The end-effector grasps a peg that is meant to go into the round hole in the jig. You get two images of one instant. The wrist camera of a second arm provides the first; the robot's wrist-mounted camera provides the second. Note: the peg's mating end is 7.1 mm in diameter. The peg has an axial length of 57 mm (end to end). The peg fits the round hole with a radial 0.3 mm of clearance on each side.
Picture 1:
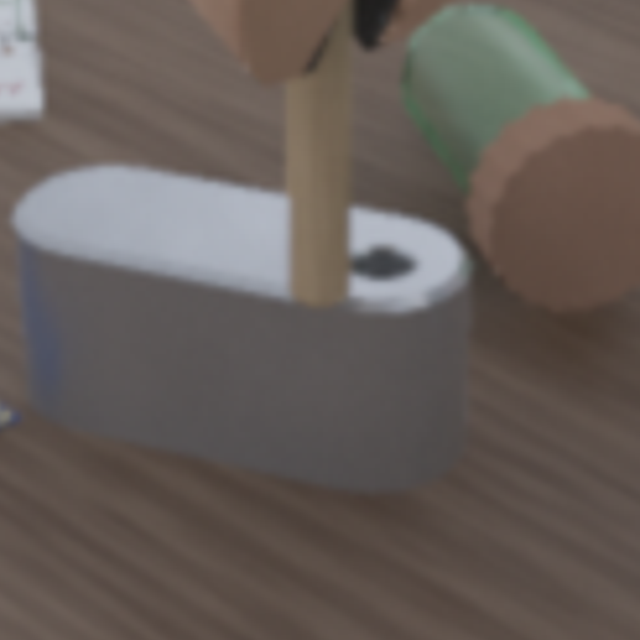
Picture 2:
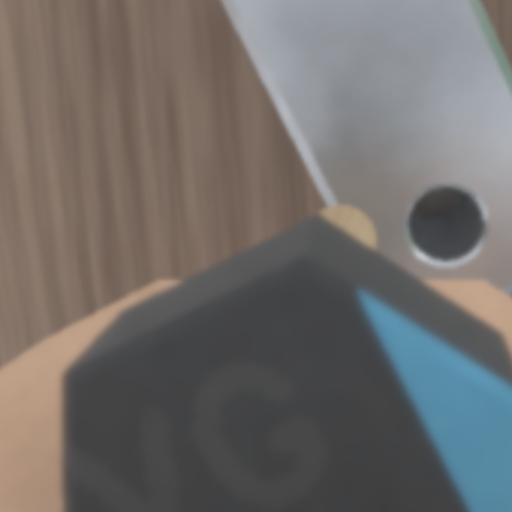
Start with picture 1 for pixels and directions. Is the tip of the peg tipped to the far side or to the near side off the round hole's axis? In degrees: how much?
0°
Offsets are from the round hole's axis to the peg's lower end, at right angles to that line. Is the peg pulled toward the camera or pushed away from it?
pulled
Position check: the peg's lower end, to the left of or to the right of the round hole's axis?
Left
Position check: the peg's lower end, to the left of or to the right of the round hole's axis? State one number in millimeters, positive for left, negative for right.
6.9
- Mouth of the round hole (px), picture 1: (381, 262)
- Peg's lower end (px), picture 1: (320, 295)
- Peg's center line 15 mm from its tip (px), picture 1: (319, 175)
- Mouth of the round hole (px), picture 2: (446, 225)
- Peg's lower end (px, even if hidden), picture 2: (340, 238)
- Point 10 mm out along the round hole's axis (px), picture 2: (454, 246)
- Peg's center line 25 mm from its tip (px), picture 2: (328, 307)
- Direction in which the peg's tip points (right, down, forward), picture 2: [-0.02, -0.20, 0.98]
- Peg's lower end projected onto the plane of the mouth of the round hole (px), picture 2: (340, 238)
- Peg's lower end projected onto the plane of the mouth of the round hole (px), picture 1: (320, 296)
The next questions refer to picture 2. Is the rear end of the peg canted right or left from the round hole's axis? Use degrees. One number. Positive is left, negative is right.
0
